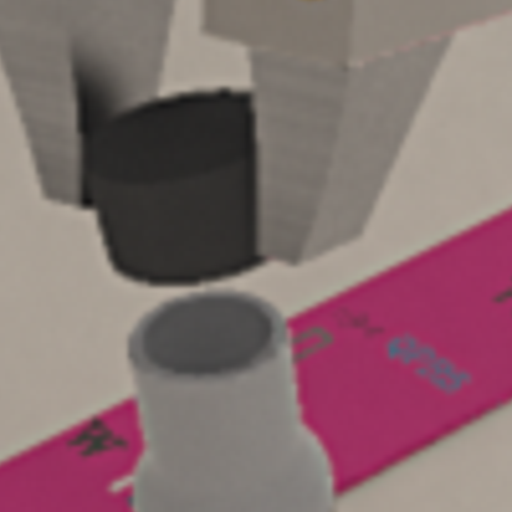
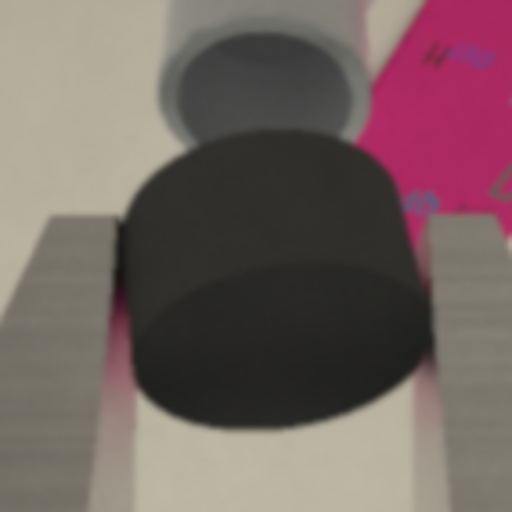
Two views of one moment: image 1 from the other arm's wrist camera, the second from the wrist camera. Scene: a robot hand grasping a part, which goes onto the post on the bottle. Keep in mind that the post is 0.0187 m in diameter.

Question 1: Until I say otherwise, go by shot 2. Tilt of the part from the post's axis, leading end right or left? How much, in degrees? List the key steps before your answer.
Leading end at (262, 226)
10 mm back along its center line: (279, 325)
If it were straight, that would be at (260, 322)
The difference has a component of 18.4 px right
At about 12.95 px/mm, that's 18.4 / 12.95 = 1.4 mm
Its tail end leans asin(1.4 / 10) = 8° that way, so its leading end points left
So: left, 8°
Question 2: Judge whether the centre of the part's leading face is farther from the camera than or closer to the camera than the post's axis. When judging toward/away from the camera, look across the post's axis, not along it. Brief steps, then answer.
Shot 2: leading end at (262, 226), post at (264, 103)
Shot 1: leading end at (208, 237), post at (207, 334)
Let g be the gap along the axis, d the offset away from shot 2's camera, and s the offset to the right in shot 2
s ≈ 0.0 mm
In shot 2 it looks 10.0 mm out along the axis: 0.66 g + 0.75 d = 10.0
In shot 1 it looks 1.9 mm across the axis (right is positive): 0.65 d - 0.76 s = 1.9
Solving: g = 11.8 mm, d = 2.9 mm
So: farther
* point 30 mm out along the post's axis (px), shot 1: (170, 111)
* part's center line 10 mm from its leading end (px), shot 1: (188, 158)
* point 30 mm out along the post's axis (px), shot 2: (258, 389)
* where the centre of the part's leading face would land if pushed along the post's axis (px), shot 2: (264, 129)
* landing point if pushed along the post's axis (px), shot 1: (221, 320)
